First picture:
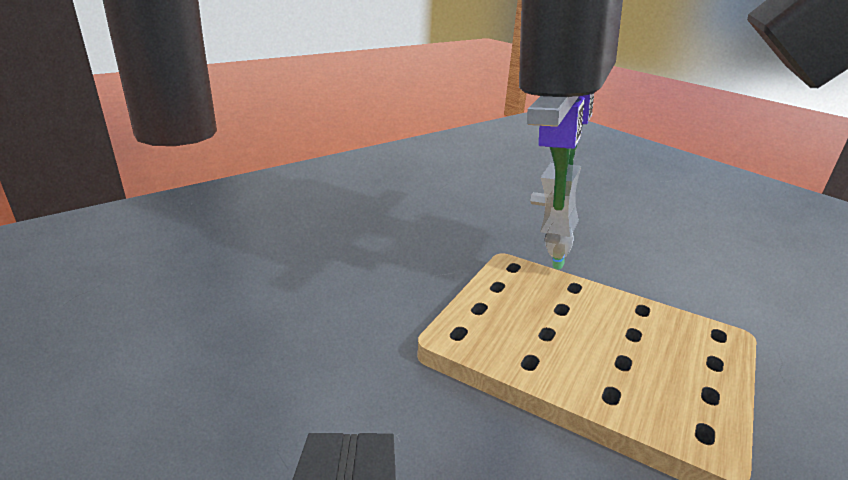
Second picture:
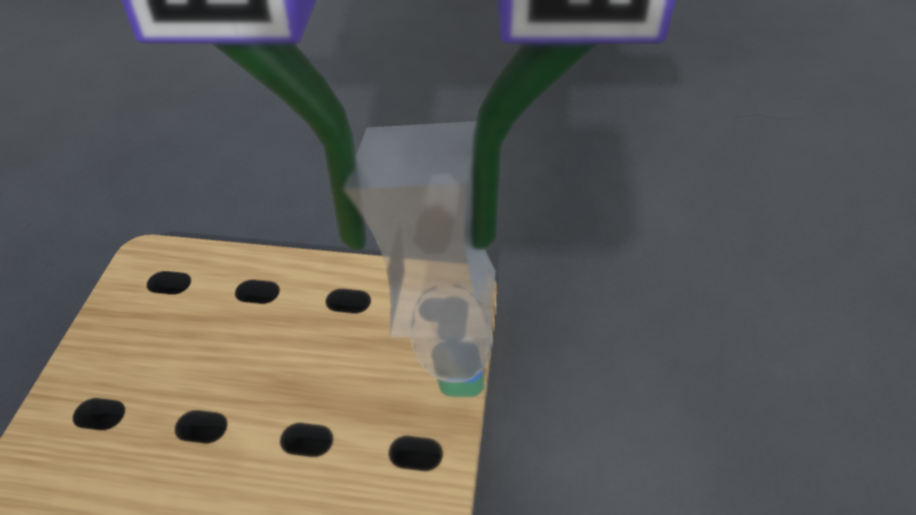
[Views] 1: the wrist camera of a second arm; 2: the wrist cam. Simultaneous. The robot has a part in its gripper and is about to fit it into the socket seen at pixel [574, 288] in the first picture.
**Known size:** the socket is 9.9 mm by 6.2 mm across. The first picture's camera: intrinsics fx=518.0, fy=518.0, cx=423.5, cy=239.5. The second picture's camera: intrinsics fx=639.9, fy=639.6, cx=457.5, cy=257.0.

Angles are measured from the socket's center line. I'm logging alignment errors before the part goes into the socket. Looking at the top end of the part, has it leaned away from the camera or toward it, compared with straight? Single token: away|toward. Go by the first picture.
toward
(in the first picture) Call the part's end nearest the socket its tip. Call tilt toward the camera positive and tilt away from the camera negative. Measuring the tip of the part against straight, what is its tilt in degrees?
-6°
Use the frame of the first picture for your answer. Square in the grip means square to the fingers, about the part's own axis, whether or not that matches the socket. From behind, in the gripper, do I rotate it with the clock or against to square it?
against
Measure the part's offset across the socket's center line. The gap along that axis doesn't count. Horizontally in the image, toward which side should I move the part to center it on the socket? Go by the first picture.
The right.
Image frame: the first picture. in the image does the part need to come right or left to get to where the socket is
right
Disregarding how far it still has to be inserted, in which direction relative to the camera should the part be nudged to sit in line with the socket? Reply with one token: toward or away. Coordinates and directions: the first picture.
toward
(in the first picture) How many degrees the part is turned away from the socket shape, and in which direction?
2° counterclockwise
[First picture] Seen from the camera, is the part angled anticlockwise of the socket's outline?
Yes
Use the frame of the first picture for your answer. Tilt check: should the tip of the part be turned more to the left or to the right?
left
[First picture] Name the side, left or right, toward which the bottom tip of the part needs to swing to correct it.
left
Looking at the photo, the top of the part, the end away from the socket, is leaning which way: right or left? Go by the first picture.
left
